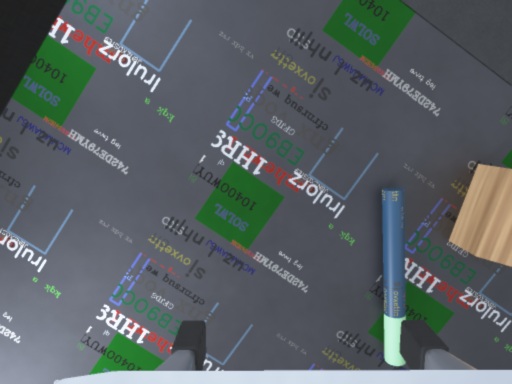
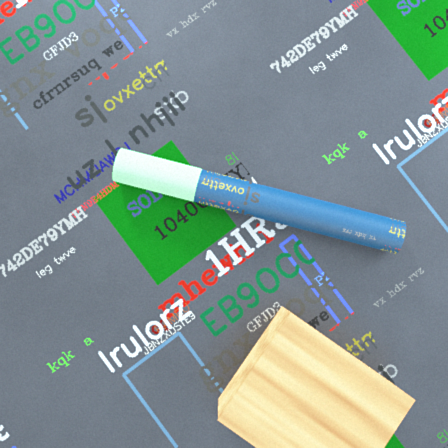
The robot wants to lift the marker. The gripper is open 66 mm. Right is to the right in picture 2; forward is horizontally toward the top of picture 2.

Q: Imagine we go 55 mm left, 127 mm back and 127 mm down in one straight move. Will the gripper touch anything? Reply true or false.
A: false
